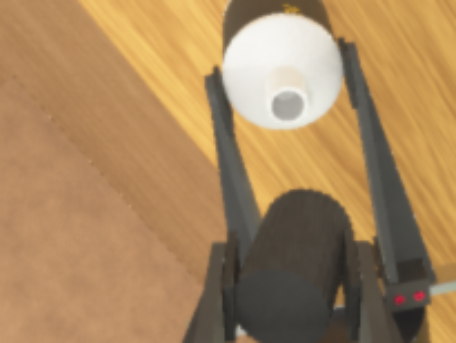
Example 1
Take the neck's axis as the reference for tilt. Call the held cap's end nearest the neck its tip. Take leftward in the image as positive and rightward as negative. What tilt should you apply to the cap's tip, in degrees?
15.8°

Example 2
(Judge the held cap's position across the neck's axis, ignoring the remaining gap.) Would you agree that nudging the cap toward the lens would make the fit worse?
Yes

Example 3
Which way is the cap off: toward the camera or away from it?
Toward the camera, 5.2 mm.

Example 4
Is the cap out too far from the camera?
No

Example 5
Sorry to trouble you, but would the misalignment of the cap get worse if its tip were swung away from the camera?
Yes

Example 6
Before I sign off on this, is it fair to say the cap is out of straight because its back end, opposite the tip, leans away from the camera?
No

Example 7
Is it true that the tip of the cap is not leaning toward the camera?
Yes
